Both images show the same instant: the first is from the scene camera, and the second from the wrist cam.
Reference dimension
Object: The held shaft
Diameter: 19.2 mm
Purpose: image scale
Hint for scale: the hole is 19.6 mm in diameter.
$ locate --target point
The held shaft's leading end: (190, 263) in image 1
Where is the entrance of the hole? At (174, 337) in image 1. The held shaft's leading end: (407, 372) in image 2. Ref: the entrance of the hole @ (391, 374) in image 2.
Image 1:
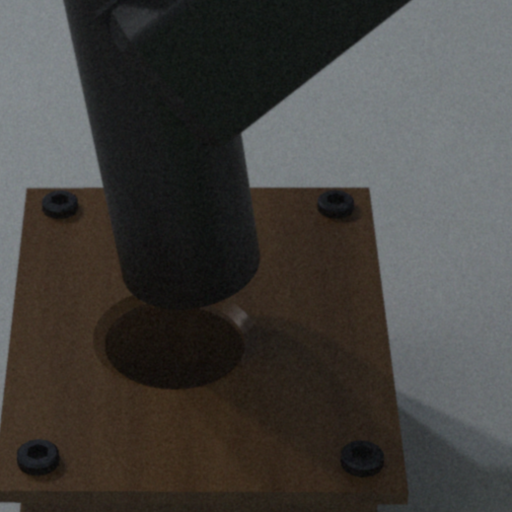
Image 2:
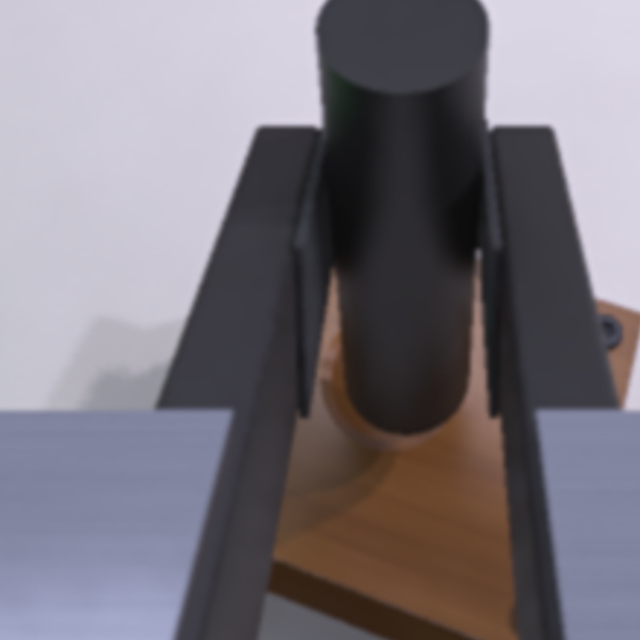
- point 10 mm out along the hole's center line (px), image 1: (174, 281)
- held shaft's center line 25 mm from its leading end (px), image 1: (163, 116)
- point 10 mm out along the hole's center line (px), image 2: (389, 351)
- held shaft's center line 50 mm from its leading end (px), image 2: (404, 165)
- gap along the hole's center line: 10.2 mm
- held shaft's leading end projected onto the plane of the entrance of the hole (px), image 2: (408, 396)
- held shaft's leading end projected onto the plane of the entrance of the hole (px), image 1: (190, 321)

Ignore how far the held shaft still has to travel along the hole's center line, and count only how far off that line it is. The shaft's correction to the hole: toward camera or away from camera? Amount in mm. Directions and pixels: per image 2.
Away from camera, 3.5 mm.

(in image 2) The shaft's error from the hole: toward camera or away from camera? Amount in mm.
Toward camera, 3.5 mm.

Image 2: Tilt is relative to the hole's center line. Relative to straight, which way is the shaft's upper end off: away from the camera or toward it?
Its upper end is off away from the camera.

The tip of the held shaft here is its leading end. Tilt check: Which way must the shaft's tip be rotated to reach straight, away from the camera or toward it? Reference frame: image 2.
The tip must be rotated 8° away from the camera.

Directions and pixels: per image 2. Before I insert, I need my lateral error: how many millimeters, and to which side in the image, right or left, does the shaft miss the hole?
2.4 mm, right

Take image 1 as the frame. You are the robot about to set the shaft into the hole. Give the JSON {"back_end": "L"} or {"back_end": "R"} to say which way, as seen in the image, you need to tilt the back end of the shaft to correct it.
{"back_end": "R"}

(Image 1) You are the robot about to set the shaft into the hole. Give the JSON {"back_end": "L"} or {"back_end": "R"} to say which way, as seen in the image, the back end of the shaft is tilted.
{"back_end": "L"}
